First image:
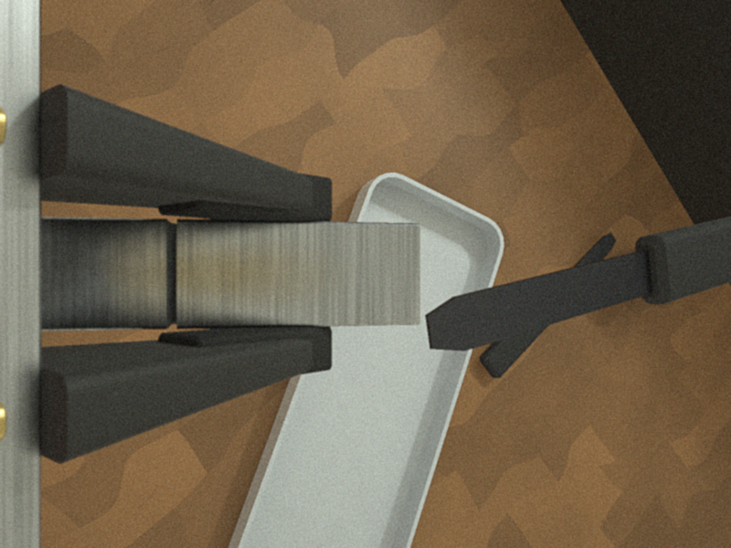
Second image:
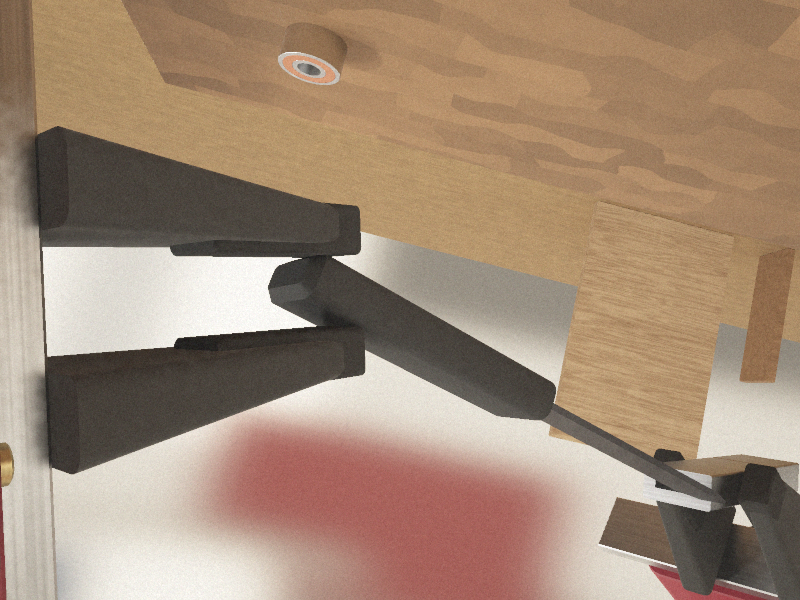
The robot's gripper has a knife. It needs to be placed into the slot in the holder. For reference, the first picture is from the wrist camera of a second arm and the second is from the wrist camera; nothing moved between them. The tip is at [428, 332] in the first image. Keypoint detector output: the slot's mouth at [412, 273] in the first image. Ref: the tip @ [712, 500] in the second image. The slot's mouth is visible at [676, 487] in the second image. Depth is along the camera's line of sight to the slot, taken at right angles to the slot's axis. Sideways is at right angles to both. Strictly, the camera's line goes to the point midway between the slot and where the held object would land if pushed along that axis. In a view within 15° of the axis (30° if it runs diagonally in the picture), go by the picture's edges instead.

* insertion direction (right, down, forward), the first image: [-0.97, 0.00, -0.22]
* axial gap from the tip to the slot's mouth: 2.9 mm
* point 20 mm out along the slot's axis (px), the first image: [505, 273]
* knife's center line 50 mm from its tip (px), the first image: [590, 287]
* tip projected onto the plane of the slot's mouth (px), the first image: [414, 332]

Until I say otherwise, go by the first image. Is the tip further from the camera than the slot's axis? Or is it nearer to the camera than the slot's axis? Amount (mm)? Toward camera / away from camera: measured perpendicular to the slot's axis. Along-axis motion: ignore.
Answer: nearer, 0.6 mm

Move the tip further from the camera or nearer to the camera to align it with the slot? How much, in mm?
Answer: further, 0.6 mm

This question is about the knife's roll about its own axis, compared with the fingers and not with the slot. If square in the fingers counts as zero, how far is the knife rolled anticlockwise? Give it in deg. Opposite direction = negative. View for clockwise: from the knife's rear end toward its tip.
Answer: 4

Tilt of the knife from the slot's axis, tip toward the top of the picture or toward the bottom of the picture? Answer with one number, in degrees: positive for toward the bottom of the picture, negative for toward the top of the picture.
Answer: 11
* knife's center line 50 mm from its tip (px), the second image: [595, 437]
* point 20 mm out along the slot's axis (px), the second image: [641, 492]
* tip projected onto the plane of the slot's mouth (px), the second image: [717, 499]

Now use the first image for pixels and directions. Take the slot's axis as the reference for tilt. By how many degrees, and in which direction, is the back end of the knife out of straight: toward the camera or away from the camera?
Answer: 19°, away from the camera

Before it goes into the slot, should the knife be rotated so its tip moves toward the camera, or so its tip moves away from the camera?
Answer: It should be rotated so its tip moves away from the camera.

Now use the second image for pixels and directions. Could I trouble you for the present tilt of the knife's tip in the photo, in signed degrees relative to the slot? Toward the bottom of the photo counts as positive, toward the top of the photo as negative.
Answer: +22°

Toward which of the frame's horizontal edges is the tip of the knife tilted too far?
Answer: Toward the bottom edge
